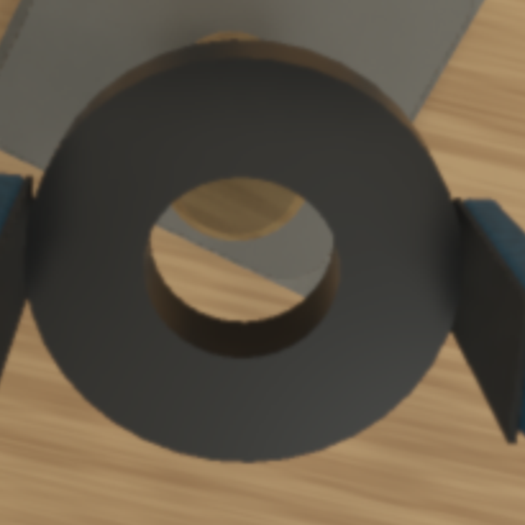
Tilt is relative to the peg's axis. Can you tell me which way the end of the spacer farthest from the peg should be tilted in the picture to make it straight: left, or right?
Right
